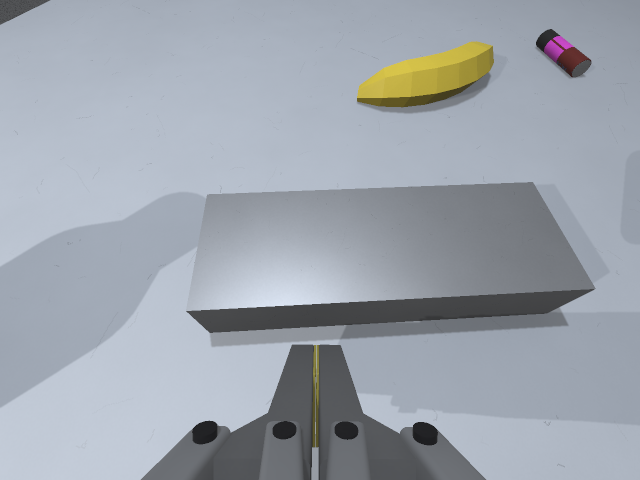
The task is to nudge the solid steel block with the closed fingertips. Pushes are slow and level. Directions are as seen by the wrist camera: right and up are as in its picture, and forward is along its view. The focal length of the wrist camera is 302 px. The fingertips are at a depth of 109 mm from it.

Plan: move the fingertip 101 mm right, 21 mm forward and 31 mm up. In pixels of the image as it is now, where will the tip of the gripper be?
(551, 281)

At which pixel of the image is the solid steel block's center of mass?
(378, 254)

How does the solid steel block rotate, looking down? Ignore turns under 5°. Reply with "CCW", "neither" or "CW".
CCW
